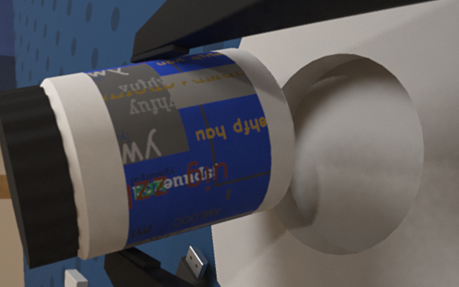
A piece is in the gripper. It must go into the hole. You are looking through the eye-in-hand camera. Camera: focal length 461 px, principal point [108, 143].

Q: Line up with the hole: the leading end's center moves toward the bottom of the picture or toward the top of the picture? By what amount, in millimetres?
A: Down, 6 mm

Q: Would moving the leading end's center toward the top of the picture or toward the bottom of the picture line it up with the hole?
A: Down

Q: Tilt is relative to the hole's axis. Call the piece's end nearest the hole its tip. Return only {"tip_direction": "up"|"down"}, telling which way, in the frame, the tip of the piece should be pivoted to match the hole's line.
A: {"tip_direction": "down"}

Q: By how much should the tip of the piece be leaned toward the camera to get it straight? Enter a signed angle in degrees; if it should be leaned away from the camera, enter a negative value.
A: -5°

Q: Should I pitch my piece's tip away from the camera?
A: Yes.

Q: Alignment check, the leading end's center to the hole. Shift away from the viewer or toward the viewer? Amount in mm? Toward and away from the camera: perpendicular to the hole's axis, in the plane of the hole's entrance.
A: Toward, 12 mm

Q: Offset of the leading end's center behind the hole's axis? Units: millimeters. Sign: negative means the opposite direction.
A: +12
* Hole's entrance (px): [325, 153]
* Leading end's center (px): [245, 129]
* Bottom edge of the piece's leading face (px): [256, 201]
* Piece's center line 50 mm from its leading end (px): [84, 164]

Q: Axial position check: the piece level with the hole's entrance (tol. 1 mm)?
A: No
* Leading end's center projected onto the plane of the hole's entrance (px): [296, 132]
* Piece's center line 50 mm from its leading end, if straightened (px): [85, 119]
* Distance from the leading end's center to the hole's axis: 14 mm
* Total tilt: 15°
